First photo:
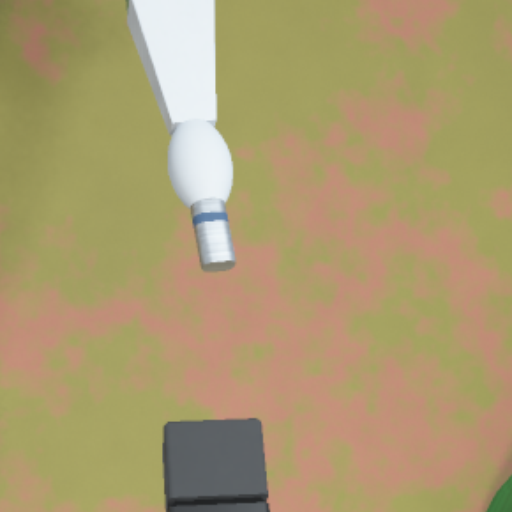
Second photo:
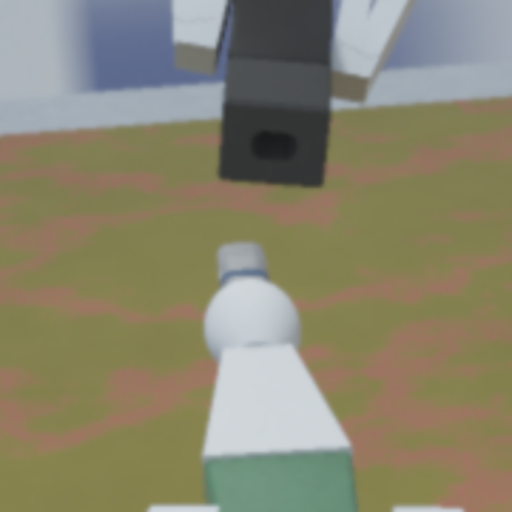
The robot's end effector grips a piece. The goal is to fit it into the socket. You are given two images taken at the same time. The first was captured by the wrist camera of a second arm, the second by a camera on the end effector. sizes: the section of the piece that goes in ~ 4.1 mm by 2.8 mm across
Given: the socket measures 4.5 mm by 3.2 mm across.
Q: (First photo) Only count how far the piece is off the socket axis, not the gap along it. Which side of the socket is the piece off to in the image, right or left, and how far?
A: Right, 2.5 mm

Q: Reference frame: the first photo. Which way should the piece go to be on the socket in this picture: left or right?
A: left

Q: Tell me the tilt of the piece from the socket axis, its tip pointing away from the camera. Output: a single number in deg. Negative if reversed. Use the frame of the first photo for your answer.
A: 8

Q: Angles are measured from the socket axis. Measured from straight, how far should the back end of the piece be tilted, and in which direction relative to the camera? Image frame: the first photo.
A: 8°, away from the camera

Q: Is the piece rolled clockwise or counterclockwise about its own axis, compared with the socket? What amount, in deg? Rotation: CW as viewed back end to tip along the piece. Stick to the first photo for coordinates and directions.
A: counterclockwise, 5°

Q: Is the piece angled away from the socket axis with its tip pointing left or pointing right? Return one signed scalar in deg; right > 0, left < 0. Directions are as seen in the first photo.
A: 6

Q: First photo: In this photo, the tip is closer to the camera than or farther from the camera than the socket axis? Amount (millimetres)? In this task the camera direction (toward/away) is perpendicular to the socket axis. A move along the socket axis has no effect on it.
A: closer, 0.7 mm

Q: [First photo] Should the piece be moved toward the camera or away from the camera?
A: away from the camera
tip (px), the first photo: [218, 266]
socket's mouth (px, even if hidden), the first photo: [210, 436]
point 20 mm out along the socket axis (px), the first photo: [198, 280]
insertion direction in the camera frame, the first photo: [0.06, 0.94, -0.35]
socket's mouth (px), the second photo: [273, 146]
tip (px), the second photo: [240, 257]
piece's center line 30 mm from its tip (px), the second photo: [271, 442]
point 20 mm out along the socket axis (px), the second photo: [267, 260]
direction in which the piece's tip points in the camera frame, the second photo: [-0.10, -0.52, 0.85]
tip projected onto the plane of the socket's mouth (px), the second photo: [250, 135]
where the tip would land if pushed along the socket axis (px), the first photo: [232, 431]
